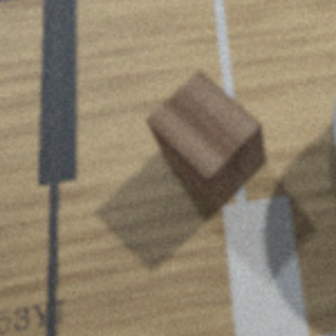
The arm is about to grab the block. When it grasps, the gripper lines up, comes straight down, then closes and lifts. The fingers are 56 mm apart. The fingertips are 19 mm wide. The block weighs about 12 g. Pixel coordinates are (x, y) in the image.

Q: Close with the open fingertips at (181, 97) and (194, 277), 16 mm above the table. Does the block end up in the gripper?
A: No.
